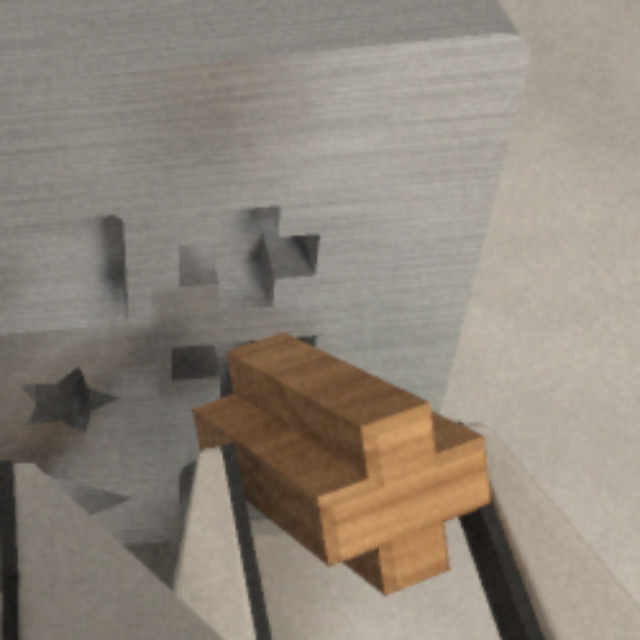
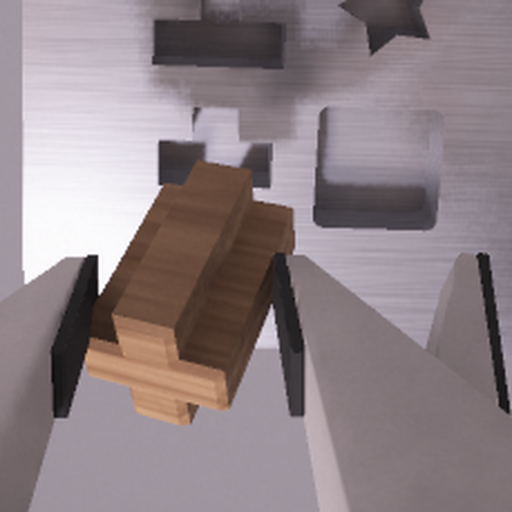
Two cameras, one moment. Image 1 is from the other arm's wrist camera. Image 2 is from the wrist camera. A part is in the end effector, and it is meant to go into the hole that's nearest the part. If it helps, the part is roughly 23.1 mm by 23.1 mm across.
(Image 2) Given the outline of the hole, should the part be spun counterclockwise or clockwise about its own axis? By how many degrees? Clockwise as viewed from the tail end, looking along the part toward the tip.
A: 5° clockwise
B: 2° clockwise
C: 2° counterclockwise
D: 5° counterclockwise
B

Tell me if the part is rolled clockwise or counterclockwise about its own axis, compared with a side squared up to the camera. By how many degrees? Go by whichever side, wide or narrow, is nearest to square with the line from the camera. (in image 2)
22° counterclockwise

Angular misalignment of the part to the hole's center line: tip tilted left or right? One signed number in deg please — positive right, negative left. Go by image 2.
+21

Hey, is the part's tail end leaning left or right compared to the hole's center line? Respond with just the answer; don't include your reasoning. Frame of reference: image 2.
Left

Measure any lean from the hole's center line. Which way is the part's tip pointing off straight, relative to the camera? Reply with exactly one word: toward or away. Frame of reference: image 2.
toward

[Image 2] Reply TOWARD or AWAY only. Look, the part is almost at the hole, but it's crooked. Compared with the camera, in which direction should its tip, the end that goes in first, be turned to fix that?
AWAY
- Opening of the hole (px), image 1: (247, 261)
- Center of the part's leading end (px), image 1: (263, 410)
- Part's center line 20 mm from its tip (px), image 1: (338, 457)
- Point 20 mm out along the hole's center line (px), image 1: (268, 346)
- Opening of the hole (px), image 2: (214, 164)
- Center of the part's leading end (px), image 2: (231, 210)
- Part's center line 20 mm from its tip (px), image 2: (189, 296)
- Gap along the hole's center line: 32.2 mm
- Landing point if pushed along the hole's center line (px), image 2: (228, 161)
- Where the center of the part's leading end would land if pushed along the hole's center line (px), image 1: (231, 265)
